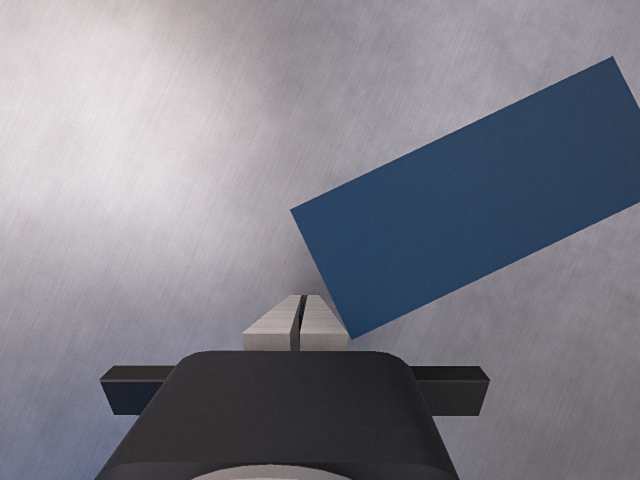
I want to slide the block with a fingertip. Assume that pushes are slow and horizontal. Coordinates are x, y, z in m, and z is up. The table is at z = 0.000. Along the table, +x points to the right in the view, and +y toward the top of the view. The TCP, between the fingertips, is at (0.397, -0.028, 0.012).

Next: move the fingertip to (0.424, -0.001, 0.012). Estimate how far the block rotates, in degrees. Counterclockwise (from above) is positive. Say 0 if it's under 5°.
0

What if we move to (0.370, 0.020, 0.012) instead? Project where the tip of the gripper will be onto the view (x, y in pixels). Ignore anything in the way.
(254, 213)

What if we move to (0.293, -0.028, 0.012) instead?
(103, 307)
